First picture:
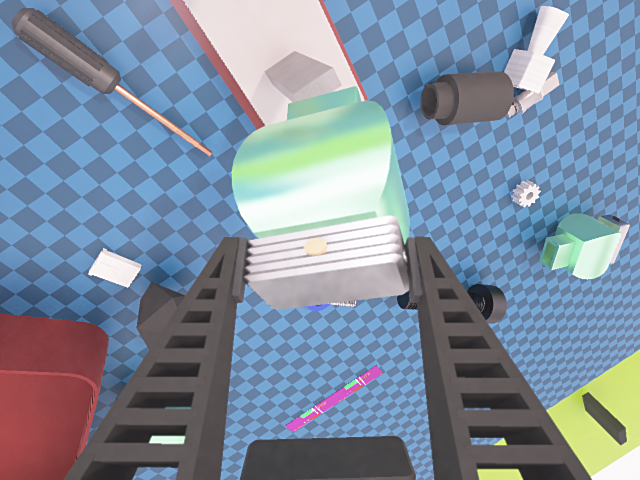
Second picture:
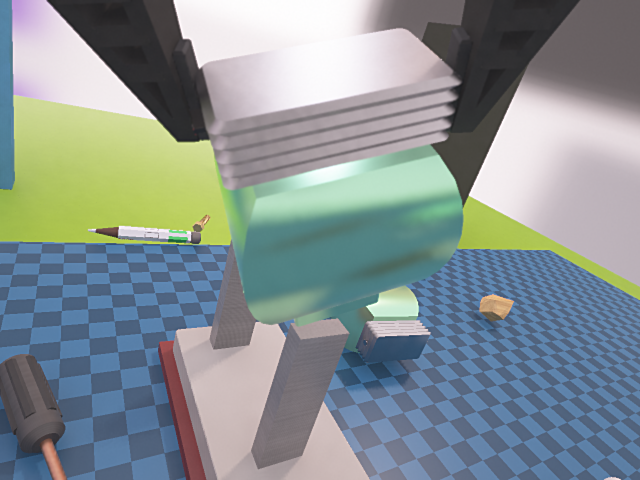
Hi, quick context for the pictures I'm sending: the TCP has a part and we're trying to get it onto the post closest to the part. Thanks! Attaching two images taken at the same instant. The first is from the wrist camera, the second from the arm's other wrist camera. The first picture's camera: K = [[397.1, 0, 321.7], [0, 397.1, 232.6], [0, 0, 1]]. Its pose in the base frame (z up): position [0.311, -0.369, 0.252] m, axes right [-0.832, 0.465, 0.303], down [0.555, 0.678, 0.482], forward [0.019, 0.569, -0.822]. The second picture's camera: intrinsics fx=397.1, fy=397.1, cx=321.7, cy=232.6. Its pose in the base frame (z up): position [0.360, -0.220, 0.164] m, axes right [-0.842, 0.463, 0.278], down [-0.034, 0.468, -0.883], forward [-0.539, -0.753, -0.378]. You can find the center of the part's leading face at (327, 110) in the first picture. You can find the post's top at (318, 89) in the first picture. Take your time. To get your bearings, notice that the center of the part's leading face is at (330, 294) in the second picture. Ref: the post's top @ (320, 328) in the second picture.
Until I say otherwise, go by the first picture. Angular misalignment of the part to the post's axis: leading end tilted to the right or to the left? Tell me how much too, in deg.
right, 16°
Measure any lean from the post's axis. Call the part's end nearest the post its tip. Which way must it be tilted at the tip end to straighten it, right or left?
left
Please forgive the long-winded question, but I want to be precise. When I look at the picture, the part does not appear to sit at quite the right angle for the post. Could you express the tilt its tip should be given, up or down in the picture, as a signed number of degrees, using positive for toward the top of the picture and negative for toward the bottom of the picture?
-26°
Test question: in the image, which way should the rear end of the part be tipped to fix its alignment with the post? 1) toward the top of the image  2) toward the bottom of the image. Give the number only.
1
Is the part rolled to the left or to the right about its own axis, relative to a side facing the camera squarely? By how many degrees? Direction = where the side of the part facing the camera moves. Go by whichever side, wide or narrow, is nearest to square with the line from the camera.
left, 17°
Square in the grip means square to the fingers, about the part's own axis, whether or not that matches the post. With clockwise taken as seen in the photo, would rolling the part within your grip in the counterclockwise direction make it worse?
Yes
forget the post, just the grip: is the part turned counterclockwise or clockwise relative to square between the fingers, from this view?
counterclockwise
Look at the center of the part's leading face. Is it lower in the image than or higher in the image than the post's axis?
lower
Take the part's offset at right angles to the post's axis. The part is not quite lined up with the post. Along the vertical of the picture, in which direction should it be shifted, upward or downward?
Upward
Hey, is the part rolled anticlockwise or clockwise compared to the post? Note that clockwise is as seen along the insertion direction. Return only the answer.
clockwise
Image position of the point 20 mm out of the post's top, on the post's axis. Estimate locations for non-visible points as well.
(332, 99)
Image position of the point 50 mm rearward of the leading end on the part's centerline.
(327, 209)
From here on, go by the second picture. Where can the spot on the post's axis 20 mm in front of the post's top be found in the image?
(336, 282)
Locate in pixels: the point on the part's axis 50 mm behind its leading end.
(327, 184)
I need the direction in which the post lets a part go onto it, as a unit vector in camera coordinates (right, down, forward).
[-0.28, 0.88, 0.38]
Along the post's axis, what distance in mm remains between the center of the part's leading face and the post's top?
17.8 mm
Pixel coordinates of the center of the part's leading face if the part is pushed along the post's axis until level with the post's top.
(316, 335)
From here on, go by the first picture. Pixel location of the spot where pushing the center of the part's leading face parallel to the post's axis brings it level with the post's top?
(314, 101)
